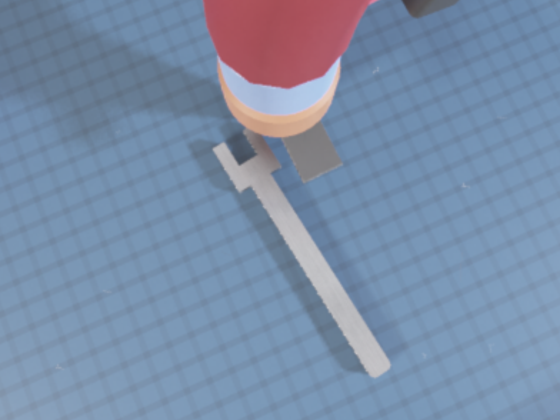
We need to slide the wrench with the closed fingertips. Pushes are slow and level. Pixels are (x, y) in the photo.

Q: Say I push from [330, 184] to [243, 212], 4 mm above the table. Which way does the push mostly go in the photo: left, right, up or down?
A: left

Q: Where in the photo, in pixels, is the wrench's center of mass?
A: [298, 239]

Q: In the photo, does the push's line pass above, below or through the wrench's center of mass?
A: Above it

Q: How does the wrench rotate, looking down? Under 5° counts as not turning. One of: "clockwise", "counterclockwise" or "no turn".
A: counterclockwise
